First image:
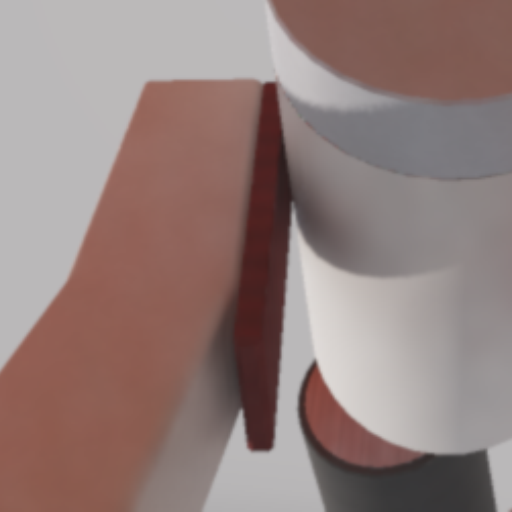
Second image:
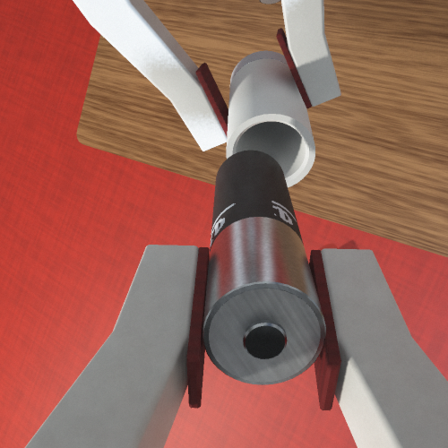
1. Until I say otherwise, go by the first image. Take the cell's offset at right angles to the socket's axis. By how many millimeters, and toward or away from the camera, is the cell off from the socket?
1.2 mm toward the camera.

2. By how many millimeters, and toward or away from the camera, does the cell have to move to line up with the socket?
1.2 mm away from the camera.

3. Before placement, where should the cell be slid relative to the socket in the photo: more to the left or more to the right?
It should be slid more to the right.

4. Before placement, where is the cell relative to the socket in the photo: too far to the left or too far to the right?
It's too far to the left.

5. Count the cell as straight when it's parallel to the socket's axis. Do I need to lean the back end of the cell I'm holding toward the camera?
No.

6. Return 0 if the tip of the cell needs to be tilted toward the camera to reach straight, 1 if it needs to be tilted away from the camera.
0

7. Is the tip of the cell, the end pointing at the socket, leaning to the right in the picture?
No
